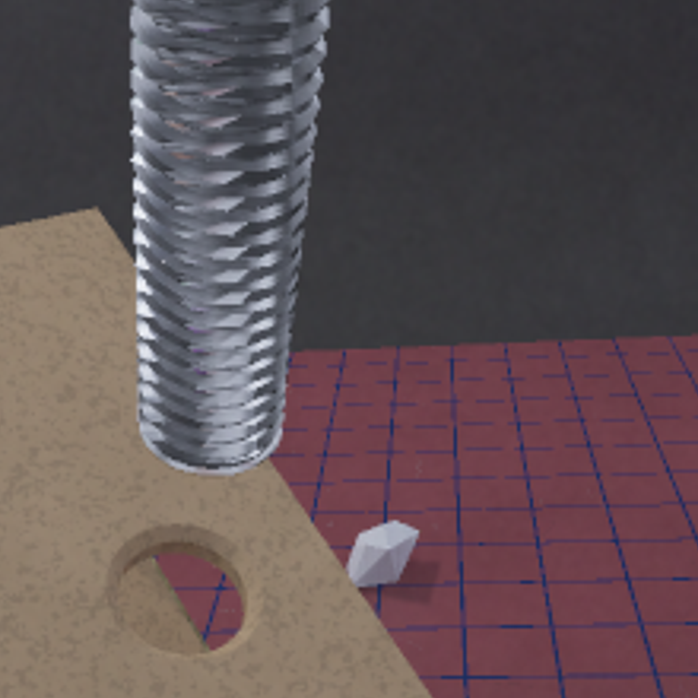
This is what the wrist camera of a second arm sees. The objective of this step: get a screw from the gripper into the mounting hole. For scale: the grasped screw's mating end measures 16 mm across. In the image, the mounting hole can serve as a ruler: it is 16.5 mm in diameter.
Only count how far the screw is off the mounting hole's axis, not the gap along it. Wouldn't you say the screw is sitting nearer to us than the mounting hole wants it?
No
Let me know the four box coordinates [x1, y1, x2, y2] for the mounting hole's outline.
[119, 534, 250, 648]
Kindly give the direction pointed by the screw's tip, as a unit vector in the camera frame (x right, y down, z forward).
[-0.11, 0.64, 0.76]
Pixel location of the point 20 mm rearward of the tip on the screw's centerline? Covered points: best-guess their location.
[217, 282]
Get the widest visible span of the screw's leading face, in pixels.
132
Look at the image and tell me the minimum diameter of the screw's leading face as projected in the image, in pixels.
93
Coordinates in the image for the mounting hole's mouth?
[185, 589]
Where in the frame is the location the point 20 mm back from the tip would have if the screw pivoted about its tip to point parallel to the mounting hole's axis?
[248, 299]
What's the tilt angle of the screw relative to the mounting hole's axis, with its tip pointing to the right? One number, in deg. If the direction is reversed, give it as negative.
9.6
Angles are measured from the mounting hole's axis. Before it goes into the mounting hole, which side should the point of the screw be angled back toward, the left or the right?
It should be angled back toward the left.
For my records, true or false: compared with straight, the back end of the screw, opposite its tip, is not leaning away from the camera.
False
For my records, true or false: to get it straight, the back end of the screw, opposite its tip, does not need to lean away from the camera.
True
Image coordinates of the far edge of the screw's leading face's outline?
[224, 385]
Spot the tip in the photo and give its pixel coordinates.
[209, 428]
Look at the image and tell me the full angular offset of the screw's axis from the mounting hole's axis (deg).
10.2
